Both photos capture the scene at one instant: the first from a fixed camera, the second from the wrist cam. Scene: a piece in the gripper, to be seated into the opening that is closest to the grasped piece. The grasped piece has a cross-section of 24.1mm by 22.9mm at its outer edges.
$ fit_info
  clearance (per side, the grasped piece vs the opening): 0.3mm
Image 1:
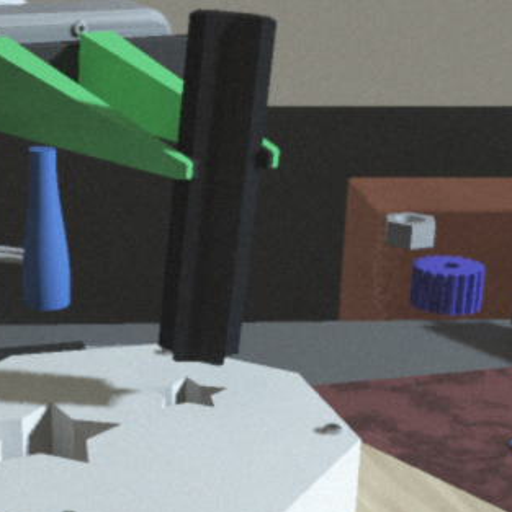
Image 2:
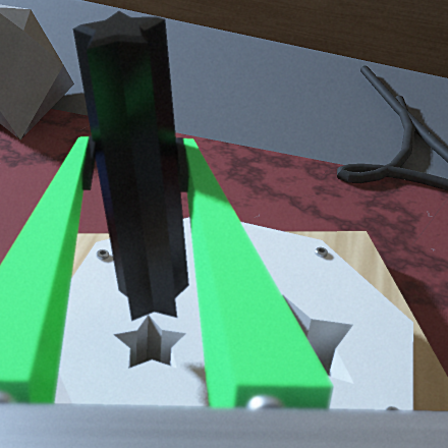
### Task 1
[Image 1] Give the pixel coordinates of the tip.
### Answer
(197, 356)
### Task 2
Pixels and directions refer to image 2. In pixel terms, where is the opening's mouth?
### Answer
(150, 342)
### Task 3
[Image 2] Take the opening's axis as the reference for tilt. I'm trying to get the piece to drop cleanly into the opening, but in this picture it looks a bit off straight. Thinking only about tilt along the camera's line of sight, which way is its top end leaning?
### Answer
Toward the camera
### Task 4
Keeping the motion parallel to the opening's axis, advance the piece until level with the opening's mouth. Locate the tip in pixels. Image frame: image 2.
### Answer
(152, 329)
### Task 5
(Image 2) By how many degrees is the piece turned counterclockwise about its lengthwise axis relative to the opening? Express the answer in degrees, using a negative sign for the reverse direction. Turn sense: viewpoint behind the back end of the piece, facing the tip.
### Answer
-3
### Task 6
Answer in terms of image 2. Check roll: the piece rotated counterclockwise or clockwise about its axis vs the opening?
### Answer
Clockwise
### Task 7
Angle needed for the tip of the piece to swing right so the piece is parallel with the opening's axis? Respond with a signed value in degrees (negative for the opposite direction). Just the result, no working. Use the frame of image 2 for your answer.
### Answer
-7
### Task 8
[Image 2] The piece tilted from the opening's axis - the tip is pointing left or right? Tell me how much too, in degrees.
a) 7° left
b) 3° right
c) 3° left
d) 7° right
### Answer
d
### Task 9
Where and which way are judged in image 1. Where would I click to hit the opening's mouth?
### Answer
(187, 393)
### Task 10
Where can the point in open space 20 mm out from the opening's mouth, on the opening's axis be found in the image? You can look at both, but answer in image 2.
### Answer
(152, 299)
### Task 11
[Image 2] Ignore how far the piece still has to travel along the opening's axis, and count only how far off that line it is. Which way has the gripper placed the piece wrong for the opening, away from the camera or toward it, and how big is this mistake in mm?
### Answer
Away from the camera, 6 mm.
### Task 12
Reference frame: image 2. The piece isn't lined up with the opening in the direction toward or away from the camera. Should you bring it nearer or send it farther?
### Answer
Nearer
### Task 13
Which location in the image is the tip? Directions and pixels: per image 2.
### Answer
(154, 299)
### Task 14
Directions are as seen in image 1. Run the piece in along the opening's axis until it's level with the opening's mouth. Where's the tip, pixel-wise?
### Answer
(196, 400)
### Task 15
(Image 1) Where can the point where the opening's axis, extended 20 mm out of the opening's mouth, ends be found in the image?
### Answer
(188, 331)
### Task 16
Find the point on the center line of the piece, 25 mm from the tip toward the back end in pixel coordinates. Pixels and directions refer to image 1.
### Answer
(206, 273)
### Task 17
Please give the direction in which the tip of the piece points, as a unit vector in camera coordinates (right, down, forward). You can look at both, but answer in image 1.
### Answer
[-0.09, 0.95, 0.29]
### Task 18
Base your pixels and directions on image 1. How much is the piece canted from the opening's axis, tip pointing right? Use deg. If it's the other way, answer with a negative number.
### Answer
-5
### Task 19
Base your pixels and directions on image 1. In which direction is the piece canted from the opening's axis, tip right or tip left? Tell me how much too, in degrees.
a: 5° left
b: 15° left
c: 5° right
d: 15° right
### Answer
a
